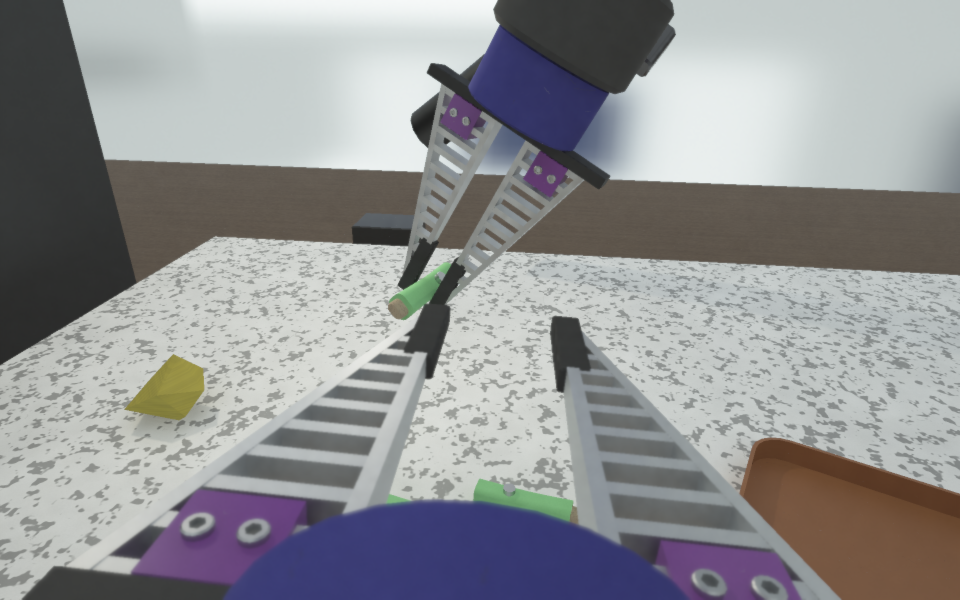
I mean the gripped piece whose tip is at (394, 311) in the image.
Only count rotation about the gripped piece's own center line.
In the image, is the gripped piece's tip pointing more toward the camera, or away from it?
Toward
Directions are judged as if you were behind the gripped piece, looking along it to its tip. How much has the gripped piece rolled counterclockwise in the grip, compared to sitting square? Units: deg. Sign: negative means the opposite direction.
18
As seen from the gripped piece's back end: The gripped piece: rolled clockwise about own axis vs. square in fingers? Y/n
No
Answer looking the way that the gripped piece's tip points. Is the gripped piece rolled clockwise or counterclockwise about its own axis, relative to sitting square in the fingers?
Counterclockwise
